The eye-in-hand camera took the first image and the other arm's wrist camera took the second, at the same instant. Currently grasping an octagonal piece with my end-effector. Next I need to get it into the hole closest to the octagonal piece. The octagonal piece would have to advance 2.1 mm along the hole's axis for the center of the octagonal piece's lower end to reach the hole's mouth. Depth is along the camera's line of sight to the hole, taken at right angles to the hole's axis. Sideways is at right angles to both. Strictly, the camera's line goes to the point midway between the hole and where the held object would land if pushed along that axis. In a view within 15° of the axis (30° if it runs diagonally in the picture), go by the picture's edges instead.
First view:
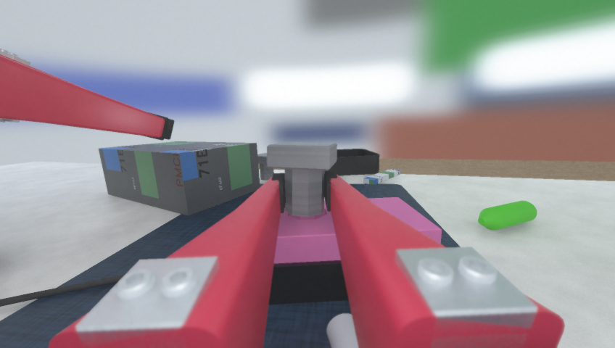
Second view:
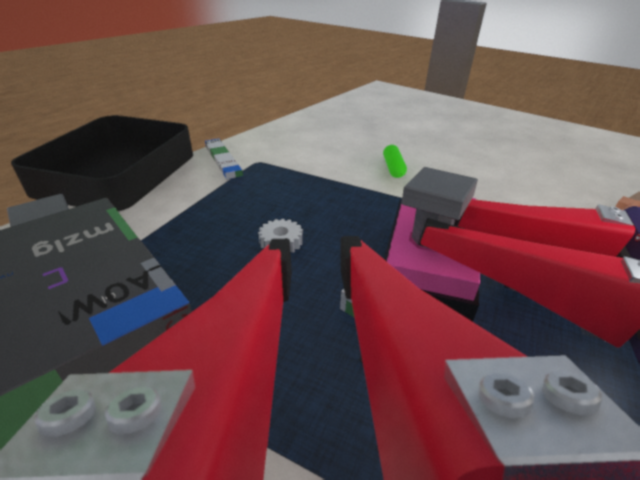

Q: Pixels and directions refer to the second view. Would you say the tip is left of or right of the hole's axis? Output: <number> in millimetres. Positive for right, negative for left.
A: 2
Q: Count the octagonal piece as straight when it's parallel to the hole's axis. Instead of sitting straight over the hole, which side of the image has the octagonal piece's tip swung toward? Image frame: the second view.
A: Right
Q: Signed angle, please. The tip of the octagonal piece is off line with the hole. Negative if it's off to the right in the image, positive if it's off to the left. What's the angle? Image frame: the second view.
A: -2.1°
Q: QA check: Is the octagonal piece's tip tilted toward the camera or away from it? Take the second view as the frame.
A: The tip is tilted 2.2° toward the camera.
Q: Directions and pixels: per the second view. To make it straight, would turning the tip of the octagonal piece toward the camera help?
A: No
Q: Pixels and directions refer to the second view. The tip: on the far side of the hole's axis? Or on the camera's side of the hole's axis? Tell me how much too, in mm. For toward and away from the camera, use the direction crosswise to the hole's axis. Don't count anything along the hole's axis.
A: 2 mm to the camera's side
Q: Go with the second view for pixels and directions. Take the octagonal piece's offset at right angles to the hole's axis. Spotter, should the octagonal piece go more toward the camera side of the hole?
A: No
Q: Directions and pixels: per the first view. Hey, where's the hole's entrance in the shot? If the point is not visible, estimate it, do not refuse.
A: x=307, y=212
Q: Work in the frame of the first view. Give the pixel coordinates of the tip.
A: x=304, y=210
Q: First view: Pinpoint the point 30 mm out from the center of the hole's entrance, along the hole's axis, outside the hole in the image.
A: x=305, y=166
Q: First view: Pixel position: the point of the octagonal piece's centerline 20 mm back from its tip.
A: x=304, y=179
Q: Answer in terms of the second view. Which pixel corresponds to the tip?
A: x=430, y=238
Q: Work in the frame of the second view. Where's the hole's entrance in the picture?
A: x=427, y=239
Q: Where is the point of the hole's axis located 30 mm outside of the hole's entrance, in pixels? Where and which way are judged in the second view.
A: x=436, y=201
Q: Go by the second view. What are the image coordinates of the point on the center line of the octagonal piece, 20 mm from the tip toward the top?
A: x=435, y=213
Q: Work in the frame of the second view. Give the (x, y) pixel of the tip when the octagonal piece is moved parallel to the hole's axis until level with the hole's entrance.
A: x=429, y=241
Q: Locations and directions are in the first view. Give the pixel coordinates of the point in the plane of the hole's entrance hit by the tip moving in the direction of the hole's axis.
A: x=304, y=213
